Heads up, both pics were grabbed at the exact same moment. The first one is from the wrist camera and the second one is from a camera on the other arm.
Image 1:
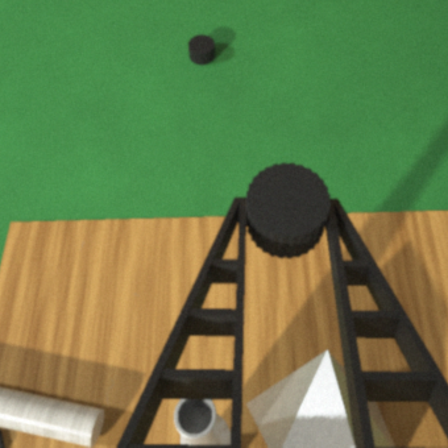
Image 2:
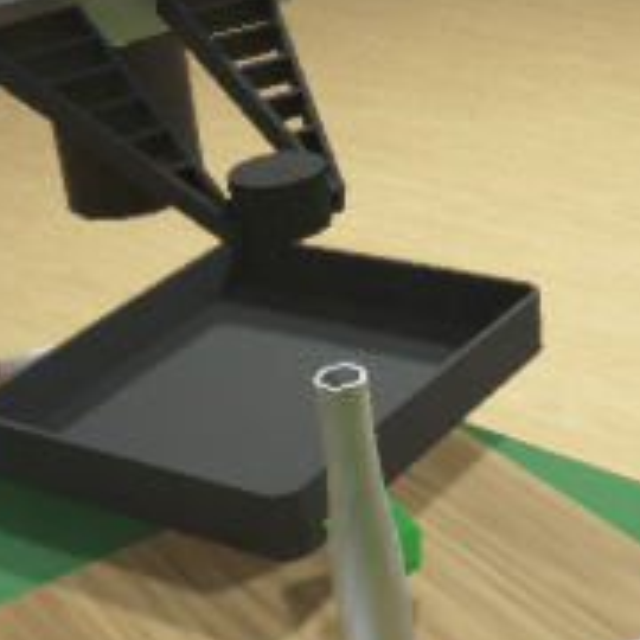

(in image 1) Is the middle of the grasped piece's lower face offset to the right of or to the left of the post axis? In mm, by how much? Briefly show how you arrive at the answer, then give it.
Leading end at (285, 221), post at (195, 414)
Gap along the axis ≈ 52.5 mm
Pushed straight on, it lands at (275, 299)
Its miss has a component of 78.1 px to the right
Scale that way ≈ 3.44 px/mm
Offset = 78.1 / 3.44 = 22.7 mm
=> 22.7 mm right
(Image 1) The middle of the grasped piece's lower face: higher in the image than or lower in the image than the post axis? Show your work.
Leading end at (285, 221), post at (195, 414)
Gap along the axis ≈ 52.5 mm
Pushed straight on, it lands at (275, 299)
Its miss has a component of 115.7 px toward the top of the picture
Scale that way ≈ 3.57 px/mm
Offset = 115.7 / 3.57 = 32.4 mm
=> Higher
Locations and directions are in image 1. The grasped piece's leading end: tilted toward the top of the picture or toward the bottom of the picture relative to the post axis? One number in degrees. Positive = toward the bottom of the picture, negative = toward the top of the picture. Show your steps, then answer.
Leading end at (285, 221)
10 mm back along its center line: (288, 201)
If it were straight, that would be at (288, 201)
The difference has a component of 0.0 px toward the bottom of the picture
At about 4.09 px/mm, that's 0.0 / 4.09 = 0.0 mm
Its rear end leans asin(0.0 / 10) = 0° that way
=> 0
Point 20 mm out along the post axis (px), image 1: (189, 401)
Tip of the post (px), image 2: (340, 376)
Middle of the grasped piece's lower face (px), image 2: (283, 225)
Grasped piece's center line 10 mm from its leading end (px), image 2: (276, 175)
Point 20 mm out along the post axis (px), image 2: (329, 294)
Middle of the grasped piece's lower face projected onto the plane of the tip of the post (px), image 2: (319, 470)
